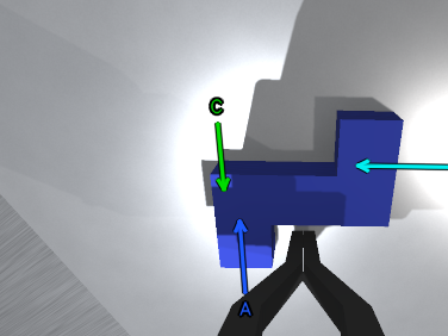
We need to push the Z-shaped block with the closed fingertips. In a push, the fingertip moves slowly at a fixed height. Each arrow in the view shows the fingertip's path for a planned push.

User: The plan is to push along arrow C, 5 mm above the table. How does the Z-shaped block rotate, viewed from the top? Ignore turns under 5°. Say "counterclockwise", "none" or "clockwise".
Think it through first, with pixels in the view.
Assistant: The push goes from [217, 123] to [224, 189].
In the view, it goes mostly down.
The center of mass is at [303, 193].
The push's line passes left of the center of mass.
Pushing down, left of the center of mass, turns it counterclockwise.
Answer: counterclockwise
